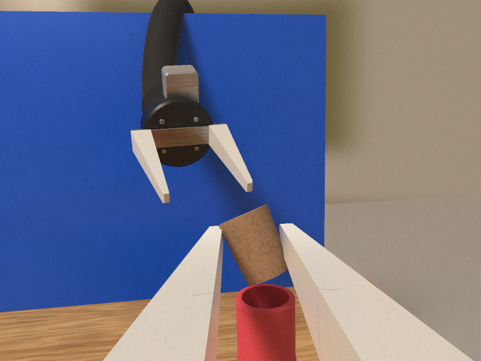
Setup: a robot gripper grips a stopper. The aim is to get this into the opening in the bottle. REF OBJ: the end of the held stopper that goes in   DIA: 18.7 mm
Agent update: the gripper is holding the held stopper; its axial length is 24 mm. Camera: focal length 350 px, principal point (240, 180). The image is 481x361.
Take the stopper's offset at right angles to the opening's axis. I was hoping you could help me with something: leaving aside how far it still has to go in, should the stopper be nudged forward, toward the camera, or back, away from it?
back
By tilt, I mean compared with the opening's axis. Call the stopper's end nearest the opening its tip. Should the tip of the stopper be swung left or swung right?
It should be swung left.
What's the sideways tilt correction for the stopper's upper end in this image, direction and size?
Right, 23°
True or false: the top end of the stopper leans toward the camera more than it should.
False
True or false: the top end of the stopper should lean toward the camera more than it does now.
True
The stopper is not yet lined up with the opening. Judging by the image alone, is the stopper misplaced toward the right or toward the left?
Toward the right
